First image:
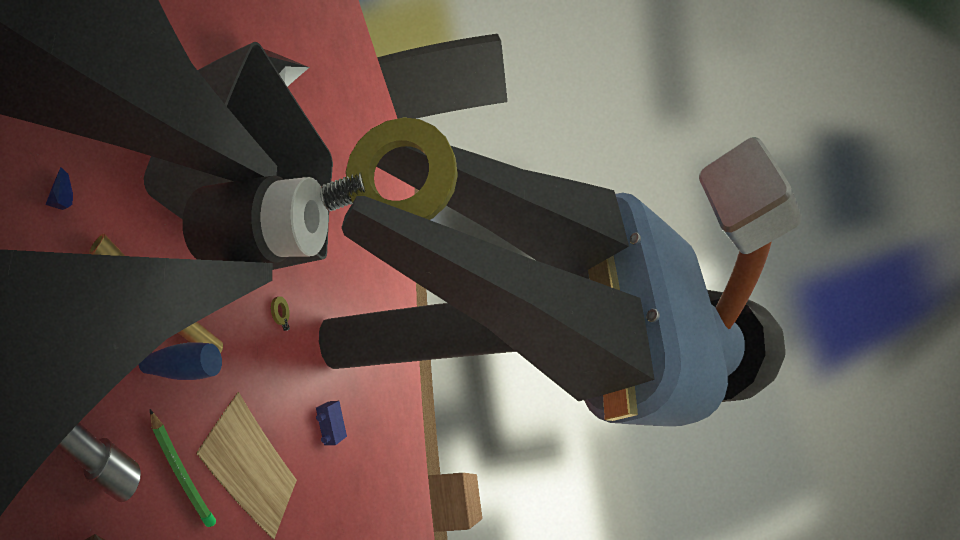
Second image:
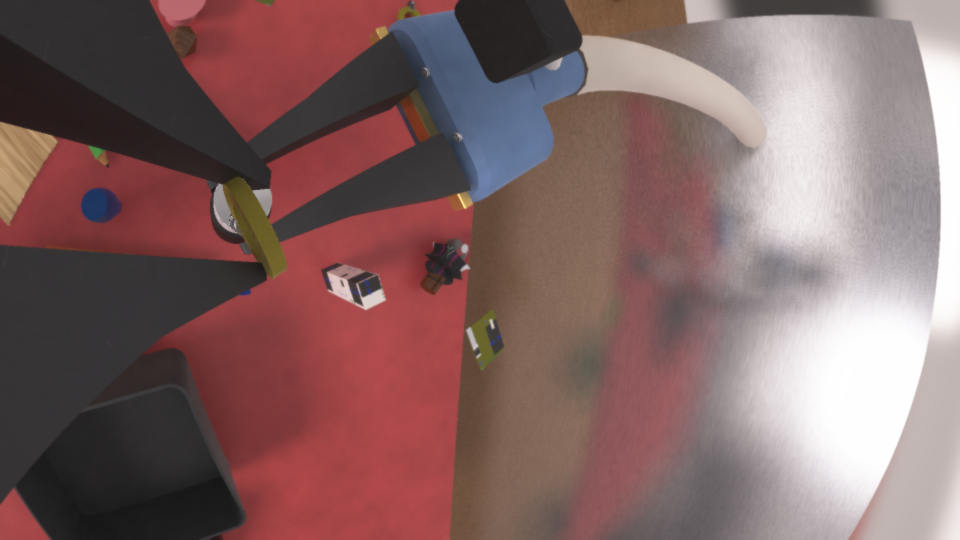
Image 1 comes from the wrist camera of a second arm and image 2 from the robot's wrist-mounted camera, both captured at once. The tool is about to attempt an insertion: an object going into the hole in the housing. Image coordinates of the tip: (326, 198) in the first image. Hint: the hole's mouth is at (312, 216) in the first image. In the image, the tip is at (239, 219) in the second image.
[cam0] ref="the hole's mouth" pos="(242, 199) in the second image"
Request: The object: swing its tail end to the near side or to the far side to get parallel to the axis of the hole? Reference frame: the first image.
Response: Near side

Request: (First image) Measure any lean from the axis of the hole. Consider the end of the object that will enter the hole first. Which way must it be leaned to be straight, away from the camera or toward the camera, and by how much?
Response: Away from the camera, 3°
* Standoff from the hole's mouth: 2 mm
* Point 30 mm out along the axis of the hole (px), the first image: (420, 211)
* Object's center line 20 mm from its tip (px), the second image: (251, 226)
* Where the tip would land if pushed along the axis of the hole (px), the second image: (239, 220)

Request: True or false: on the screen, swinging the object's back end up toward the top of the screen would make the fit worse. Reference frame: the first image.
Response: True

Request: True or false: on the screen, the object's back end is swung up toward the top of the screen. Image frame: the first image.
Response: True
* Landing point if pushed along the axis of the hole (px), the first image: (320, 199)
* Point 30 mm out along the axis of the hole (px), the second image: (250, 178)

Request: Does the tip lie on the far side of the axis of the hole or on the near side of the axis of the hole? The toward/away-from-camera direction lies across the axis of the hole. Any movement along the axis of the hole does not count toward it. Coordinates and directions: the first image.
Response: Far side

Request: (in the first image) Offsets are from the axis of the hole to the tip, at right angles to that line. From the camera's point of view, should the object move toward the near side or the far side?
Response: Toward the near side.
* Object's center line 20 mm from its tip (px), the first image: (392, 174)
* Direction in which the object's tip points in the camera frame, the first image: [-0.96, 0.28, 0.05]
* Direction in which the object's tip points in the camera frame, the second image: [-0.73, -0.22, 0.65]

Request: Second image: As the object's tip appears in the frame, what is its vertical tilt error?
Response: Tip tilted up

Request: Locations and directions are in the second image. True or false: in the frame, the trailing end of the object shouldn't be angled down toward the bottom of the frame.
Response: True
